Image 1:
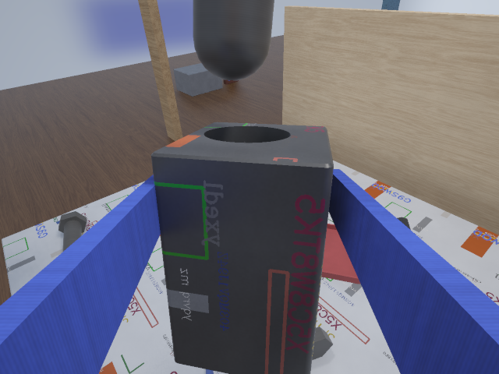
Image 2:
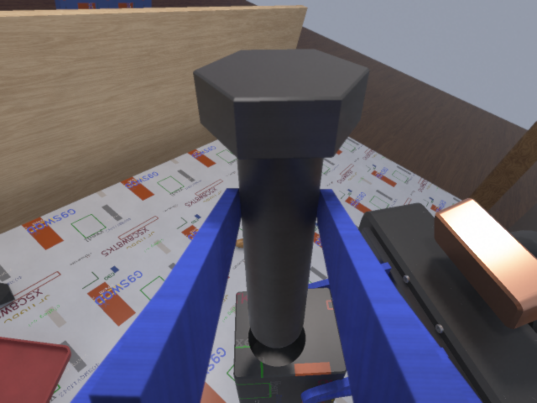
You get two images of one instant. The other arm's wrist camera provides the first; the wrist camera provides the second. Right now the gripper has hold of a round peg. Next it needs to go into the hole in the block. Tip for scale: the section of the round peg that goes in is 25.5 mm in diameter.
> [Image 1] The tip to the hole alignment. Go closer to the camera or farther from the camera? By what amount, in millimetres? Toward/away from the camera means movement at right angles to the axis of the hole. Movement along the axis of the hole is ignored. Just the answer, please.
2 mm closer

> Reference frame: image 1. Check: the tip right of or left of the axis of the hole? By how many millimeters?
6 mm left

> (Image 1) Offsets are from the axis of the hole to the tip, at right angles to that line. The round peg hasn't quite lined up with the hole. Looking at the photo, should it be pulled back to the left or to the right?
It should be pulled back to the right.

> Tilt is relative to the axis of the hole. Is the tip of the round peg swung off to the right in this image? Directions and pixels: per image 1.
No.

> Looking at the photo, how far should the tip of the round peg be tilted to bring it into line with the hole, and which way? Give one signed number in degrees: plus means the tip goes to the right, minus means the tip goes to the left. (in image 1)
4°
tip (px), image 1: (230,79)
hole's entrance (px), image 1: (247,133)
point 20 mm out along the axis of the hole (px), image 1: (247,74)
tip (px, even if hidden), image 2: (276,332)
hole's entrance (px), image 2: (276,336)
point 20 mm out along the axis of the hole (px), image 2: (277,318)
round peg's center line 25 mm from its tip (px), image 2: (276,302)
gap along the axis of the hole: 18 mm
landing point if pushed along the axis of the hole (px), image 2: (275,348)
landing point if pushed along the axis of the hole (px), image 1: (231,132)
